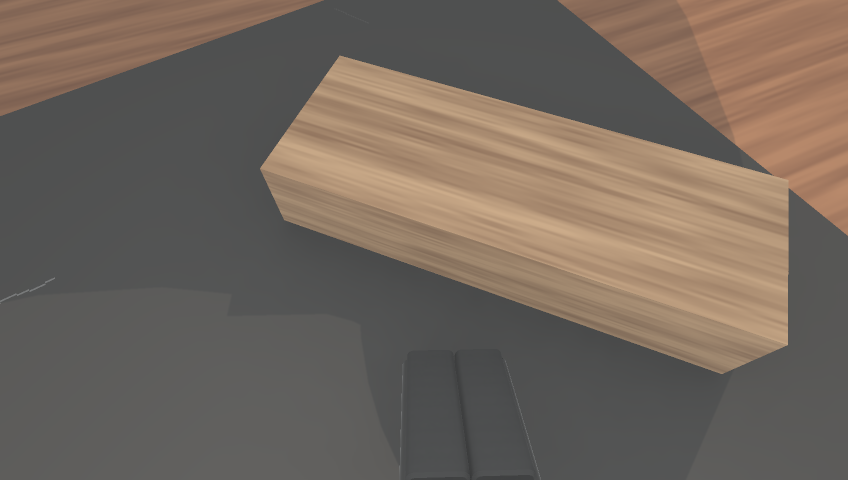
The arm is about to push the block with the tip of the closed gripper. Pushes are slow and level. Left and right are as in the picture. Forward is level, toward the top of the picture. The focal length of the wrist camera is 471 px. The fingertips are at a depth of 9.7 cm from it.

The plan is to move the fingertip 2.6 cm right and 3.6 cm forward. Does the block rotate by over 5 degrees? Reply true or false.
true

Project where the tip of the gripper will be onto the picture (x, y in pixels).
[557, 226]

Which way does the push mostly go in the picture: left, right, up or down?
up
